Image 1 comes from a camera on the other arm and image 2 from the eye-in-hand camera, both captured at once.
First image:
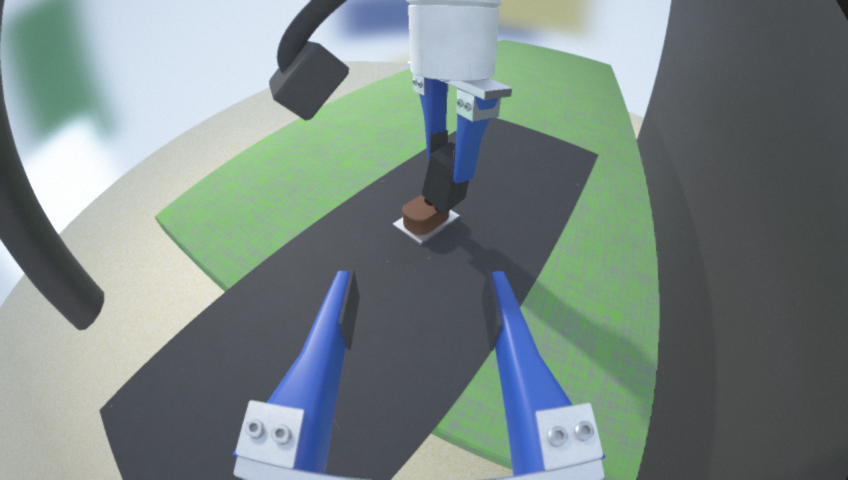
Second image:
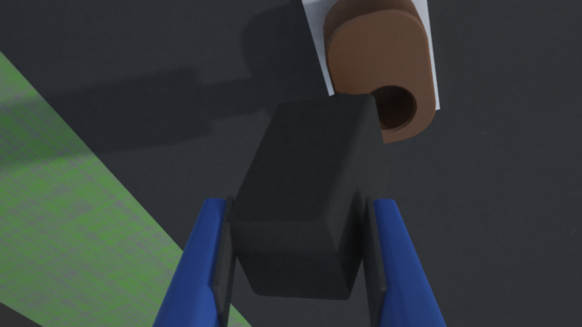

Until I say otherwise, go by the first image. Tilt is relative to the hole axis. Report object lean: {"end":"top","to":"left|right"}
{"end":"top","to":"right"}
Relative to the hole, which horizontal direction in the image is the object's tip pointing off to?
Left
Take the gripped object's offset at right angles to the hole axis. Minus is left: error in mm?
7.4 mm
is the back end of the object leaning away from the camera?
no
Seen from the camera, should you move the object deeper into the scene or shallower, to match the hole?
Deeper
